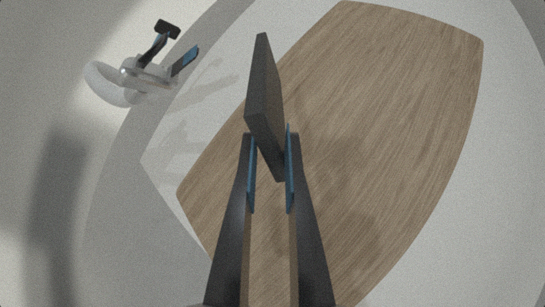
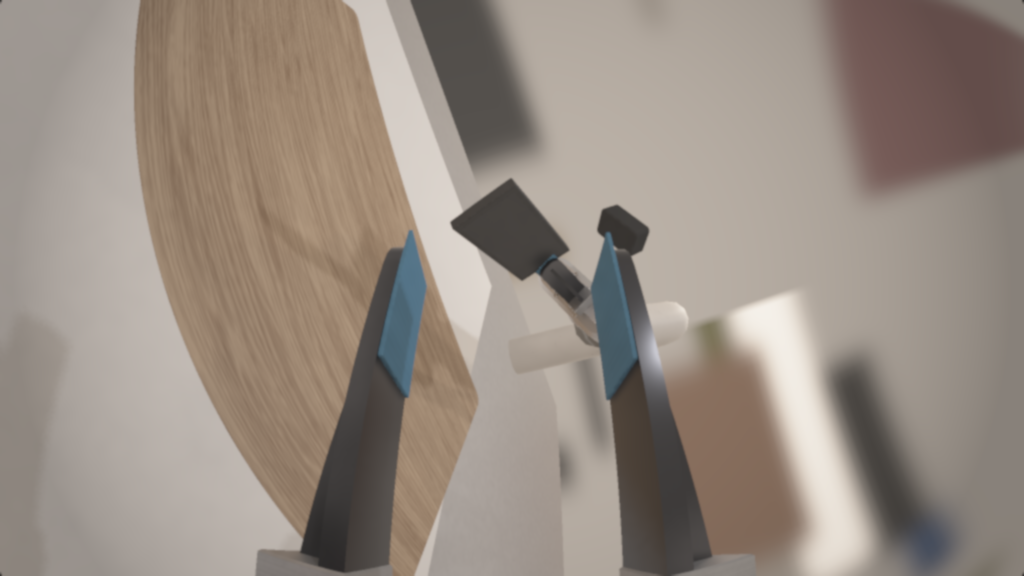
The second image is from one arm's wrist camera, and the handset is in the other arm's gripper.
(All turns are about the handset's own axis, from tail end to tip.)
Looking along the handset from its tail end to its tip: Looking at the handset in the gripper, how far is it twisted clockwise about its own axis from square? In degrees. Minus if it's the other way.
-16
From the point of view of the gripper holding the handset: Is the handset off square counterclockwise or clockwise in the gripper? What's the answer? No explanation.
Counterclockwise
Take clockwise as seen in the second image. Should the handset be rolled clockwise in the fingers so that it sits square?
No
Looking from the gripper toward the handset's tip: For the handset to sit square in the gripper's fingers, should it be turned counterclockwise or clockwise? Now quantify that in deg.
Clockwise, 16°
